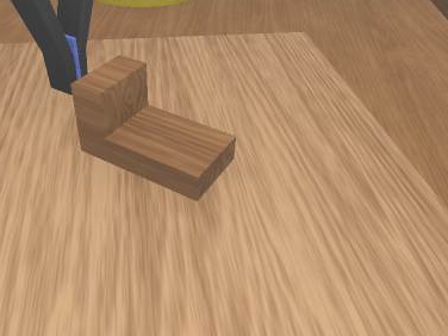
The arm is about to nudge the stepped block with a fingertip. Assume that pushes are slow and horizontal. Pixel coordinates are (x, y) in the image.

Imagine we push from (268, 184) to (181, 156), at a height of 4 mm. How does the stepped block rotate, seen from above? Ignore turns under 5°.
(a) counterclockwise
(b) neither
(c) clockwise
b
